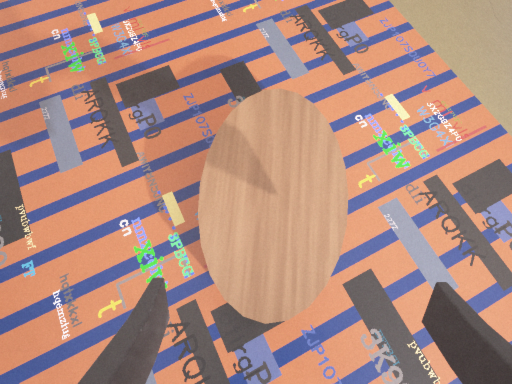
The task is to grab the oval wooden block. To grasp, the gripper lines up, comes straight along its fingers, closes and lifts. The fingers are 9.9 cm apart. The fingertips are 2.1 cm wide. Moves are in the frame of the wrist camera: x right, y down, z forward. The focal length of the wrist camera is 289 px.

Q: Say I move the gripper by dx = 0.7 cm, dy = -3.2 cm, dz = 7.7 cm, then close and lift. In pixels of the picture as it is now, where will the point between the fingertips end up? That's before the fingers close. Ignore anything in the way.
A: (291, 206)

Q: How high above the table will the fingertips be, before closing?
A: 1.8 cm

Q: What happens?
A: A finger hits the oval wooden block on the way in.

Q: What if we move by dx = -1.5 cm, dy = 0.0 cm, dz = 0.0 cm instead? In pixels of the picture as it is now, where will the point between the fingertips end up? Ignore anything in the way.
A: (259, 300)

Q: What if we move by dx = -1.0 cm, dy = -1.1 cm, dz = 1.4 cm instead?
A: (270, 263)
